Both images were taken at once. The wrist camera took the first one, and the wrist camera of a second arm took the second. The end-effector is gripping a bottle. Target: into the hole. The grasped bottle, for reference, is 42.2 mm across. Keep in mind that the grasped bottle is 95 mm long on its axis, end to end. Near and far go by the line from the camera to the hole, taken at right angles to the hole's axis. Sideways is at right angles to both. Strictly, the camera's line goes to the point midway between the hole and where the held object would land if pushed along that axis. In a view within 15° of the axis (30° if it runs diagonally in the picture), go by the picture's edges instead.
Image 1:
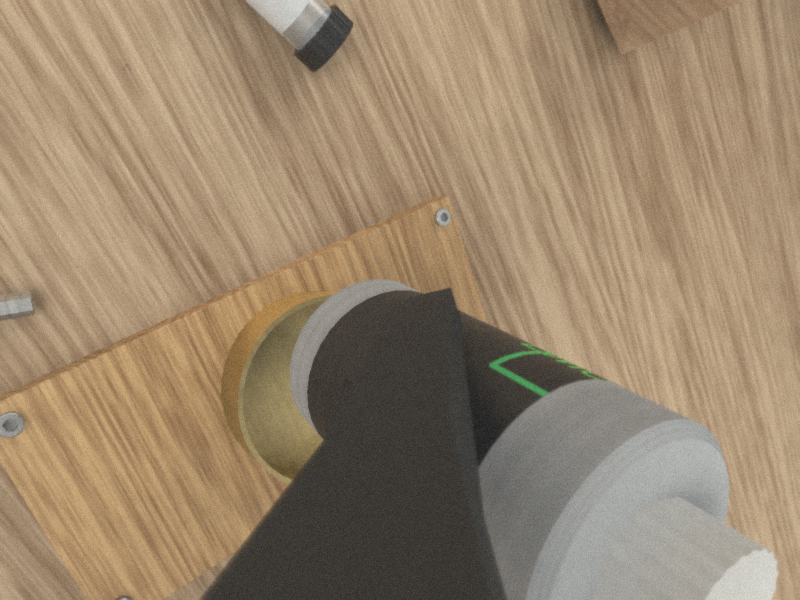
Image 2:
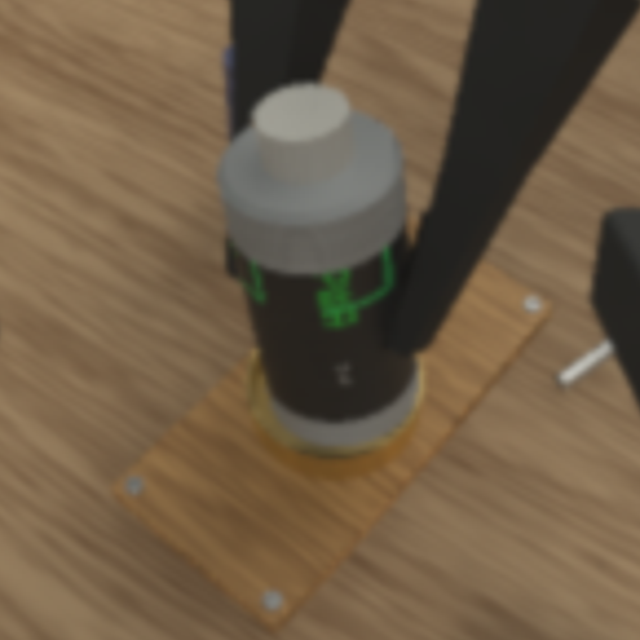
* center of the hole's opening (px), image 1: x=334, y=392
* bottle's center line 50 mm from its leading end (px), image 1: x=493, y=452
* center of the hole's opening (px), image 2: x=334, y=378
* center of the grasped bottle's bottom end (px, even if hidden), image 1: x=365, y=358
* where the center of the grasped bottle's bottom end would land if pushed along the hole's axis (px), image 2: x=344, y=411
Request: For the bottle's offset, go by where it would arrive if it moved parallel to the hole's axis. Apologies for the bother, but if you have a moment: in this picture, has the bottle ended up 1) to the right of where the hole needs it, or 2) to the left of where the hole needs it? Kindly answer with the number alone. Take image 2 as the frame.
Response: 1
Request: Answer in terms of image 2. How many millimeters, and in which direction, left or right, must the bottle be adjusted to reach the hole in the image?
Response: 3 mm, left
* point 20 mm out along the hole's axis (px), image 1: x=370, y=409
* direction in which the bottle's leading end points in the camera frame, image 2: [0.11, 0.71, 0.70]
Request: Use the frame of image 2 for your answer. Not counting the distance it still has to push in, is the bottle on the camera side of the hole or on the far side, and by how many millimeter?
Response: On the camera side, 11 mm.
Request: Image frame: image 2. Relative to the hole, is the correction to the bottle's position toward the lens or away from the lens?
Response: Away from the lens
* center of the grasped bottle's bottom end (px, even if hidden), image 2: x=344, y=389
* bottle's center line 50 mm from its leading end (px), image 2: x=324, y=261
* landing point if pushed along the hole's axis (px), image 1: x=342, y=350
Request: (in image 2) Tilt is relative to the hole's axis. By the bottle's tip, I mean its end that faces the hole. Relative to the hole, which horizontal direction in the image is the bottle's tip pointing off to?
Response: Right
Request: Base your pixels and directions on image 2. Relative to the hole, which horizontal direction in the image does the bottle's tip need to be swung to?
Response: Left
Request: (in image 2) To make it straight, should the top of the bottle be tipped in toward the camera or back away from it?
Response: It should be tipped 10 degrees in toward the camera.
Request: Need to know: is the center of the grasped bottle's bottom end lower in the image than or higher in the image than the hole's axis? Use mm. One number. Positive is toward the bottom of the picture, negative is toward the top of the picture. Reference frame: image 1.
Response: -11
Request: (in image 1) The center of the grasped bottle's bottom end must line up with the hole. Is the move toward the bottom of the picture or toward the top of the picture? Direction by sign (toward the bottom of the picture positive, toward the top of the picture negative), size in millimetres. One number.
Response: +11
